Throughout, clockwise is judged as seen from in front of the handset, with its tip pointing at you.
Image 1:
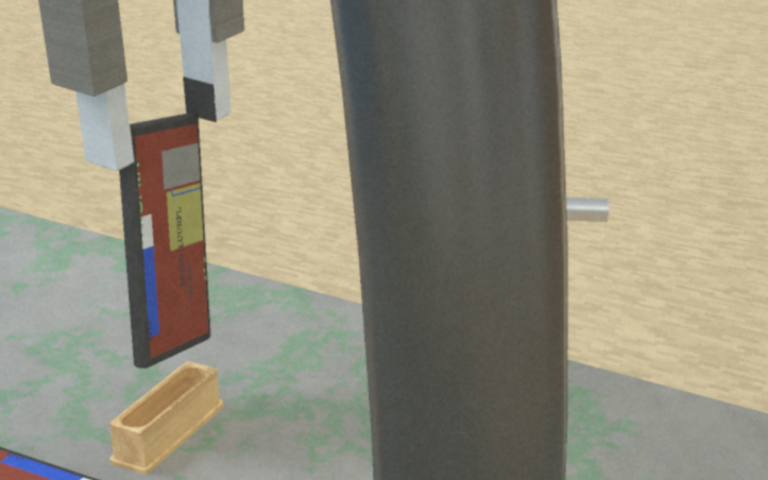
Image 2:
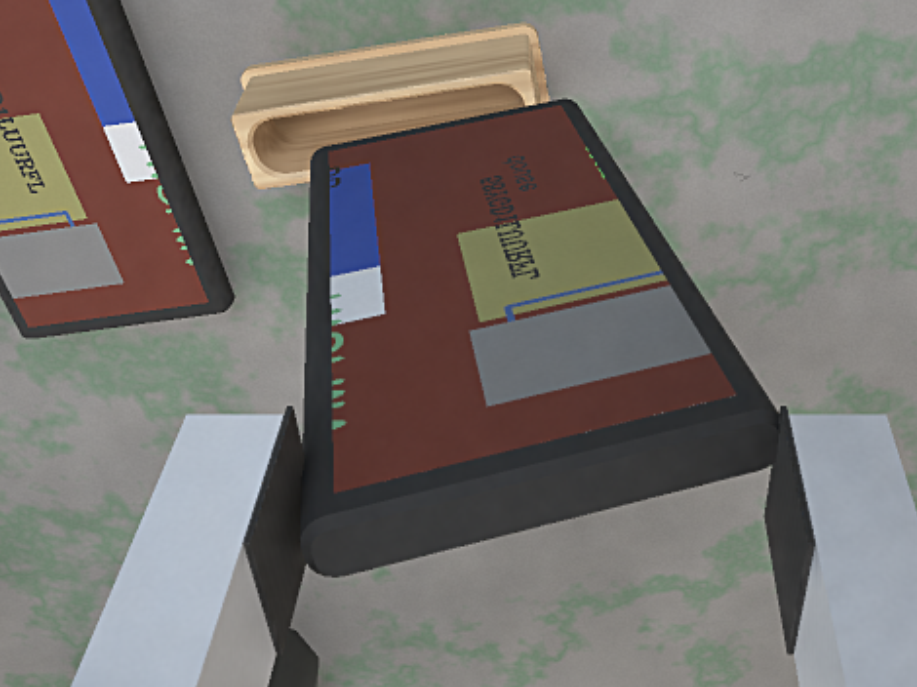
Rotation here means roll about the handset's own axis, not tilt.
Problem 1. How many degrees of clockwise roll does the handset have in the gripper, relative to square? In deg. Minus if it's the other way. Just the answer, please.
7

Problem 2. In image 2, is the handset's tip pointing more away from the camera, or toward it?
Away
